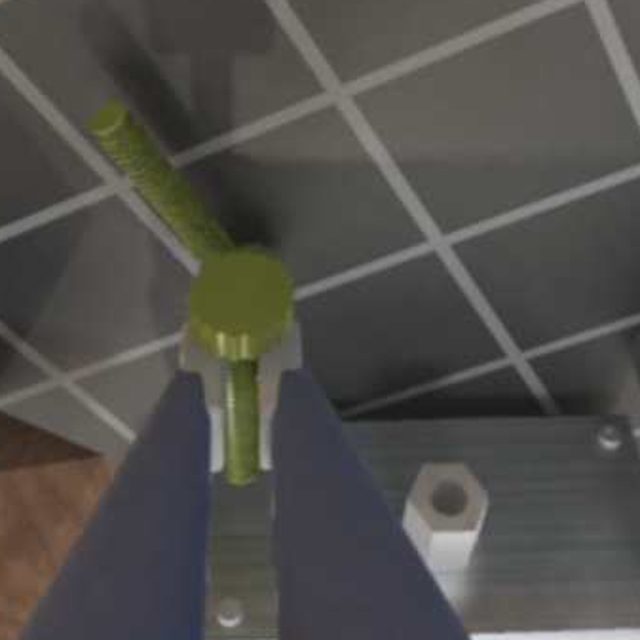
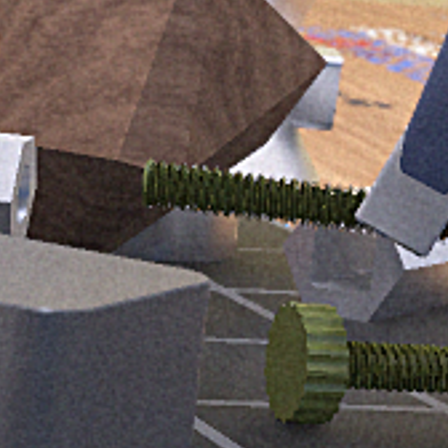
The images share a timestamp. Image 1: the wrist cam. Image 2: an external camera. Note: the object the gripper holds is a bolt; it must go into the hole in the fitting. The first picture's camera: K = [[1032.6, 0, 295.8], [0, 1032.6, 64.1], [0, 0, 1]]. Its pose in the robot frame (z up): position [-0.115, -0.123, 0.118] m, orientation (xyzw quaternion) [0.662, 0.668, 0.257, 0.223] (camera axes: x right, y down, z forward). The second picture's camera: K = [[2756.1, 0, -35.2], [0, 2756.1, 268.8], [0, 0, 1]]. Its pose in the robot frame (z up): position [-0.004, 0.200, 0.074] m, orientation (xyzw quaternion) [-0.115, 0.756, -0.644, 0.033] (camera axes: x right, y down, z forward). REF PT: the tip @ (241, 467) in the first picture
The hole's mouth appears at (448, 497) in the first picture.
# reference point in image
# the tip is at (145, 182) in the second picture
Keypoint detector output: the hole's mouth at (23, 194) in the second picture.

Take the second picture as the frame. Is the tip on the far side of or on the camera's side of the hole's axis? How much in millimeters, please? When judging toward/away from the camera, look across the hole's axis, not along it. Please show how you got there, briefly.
The second picture: tip at (145, 182), hole at (23, 194)
The first picture: tip at (241, 467), hole at (448, 497)
Let g be the gap along the axis, d the offset away from the second picture's camera, and s the offset downward in the second picture
s ≈ -3.1 mm
In the second picture it looks 14.3 mm out along the axis: 0.98 g + 0.18 d = 14.3
In the first picture it looks -32.6 mm across the axis (right is positive): -0.97 d - 0.23 s = -32.6
Solving: g = 8.3 mm, d = 34.3 mm
=> 34.3 mm to the far side
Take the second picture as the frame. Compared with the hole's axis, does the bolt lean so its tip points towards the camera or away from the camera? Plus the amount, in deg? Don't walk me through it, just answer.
0°
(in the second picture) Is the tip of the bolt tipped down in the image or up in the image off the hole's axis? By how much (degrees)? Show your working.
Tip at (145, 182)
20 mm back along its center line: (311, 204)
If it were straight, that would be at (312, 203)
The difference has a component of 0.2 px down in the image
At about 8.47 px/mm, that's 0.2 / 8.47 = 0.0 mm
Its tail end leans asin(0.0 / 20) = 0° that way
=> 0°
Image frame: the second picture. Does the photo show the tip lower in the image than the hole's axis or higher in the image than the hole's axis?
higher
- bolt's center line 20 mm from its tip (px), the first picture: (241, 398)
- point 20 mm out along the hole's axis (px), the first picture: (463, 432)
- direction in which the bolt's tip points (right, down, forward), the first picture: [-0.03, 0.77, 0.64]
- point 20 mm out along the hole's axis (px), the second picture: (206, 218)
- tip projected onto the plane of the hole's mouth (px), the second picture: (78, 174)
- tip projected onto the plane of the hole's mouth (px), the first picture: (242, 493)
